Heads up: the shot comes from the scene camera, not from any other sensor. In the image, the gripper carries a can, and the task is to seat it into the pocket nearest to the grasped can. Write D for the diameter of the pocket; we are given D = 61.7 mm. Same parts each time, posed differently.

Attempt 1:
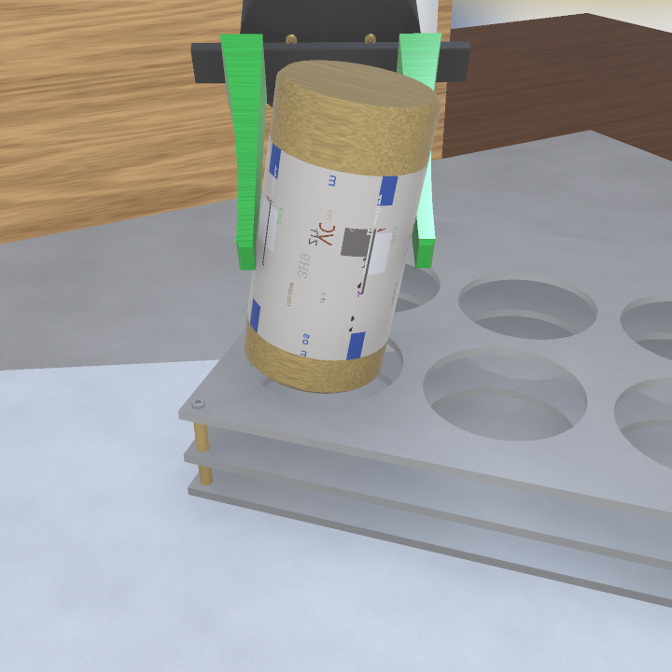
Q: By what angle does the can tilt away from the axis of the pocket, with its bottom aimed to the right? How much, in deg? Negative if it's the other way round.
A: -9

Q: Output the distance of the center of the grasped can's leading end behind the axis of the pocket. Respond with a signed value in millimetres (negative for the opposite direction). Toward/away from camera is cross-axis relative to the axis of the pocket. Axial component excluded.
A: -4.0

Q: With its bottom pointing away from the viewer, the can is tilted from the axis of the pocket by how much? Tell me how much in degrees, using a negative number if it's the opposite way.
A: 0

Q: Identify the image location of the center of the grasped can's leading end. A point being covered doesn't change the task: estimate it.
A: [312, 355]

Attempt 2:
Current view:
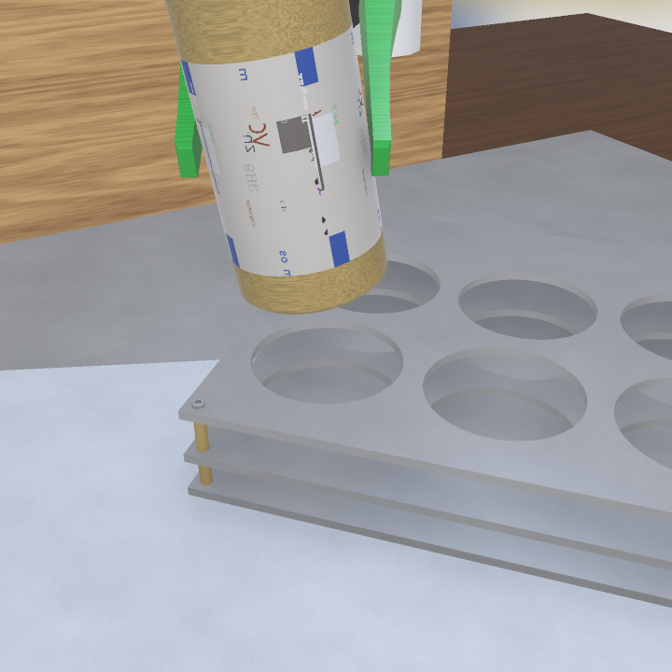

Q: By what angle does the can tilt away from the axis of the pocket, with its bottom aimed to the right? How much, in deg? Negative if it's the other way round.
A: 9

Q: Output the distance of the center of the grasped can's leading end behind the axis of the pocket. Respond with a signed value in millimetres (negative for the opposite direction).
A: -8.1

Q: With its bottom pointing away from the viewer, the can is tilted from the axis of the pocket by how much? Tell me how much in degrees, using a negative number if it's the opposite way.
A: 1

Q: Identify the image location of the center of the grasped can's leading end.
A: [314, 277]
